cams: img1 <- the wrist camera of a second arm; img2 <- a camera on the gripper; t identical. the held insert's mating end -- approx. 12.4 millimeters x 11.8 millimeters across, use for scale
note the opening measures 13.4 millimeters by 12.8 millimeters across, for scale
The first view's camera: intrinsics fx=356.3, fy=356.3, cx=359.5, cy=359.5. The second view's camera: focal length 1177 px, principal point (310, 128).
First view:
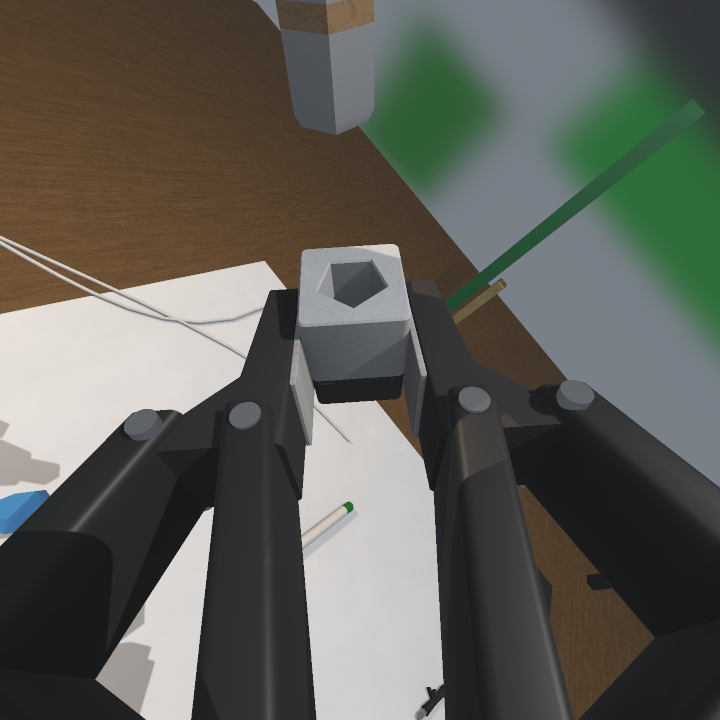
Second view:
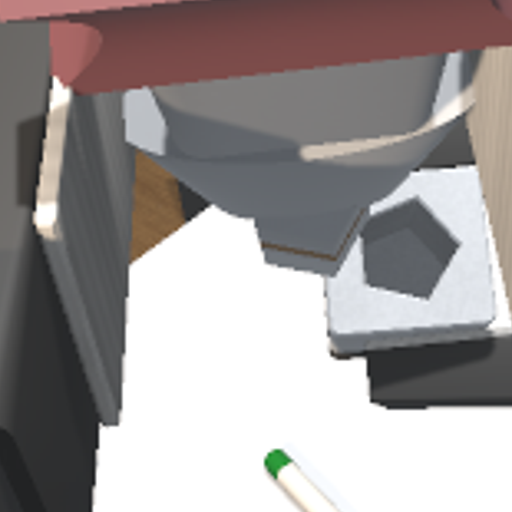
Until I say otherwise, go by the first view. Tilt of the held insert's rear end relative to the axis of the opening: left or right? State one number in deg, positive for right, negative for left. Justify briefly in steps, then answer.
Tip at (334, 119)
10 mm back along its center line: (327, 38)
If it were straight, that would be at (327, 38)
The difference has a component of 0.0 px left
At about 7.17 px/mm, that's 0.0 / 7.17 = 0.0 mm
Its rear end leans asin(0.0 / 10) = 0° that way
Answer: 0

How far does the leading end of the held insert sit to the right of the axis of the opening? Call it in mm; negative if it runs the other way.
-0.9

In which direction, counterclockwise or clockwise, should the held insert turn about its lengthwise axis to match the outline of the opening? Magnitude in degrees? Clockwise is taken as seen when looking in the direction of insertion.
clockwise, 2°

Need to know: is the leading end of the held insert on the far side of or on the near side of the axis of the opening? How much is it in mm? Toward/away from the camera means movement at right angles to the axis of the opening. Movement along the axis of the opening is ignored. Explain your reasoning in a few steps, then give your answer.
Tip at (334, 119), opening at (351, 280)
Gap along the axis ≈ 23.6 mm
Pushed straight in, it lands at (344, 241)
Its miss has a component of 39.1 px to the far side
Scale that way ≈ 3.19 px/mm
Offset = 39.1 / 3.19 = 12.3 mm
Answer: far side, 12.3 mm

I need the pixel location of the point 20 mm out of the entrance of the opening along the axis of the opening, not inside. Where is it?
(344, 181)

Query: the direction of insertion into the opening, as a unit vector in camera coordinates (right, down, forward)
[0.03, 0.57, 0.82]

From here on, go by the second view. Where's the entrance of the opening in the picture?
(406, 249)

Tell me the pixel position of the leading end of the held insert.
(310, 227)

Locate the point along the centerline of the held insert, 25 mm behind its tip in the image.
(305, 170)

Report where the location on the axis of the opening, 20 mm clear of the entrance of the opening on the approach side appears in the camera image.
(416, 216)

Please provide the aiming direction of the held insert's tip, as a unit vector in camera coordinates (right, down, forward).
[0.02, 0.29, 0.96]

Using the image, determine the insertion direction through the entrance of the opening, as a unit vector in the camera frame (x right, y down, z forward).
[0.02, 0.29, 0.96]

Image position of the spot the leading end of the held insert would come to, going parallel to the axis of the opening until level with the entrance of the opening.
(313, 265)
